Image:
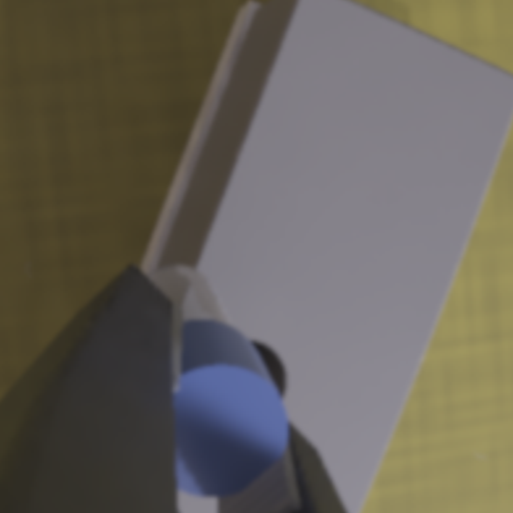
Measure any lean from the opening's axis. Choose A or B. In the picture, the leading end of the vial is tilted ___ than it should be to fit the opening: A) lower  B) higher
B
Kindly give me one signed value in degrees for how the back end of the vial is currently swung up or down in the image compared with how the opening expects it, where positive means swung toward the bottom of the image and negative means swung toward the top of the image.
+8.9°
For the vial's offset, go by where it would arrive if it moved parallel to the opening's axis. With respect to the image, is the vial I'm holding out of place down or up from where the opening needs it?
up
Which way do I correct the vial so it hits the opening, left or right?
right
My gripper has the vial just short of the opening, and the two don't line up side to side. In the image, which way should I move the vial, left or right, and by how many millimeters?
Right, 9.9 mm
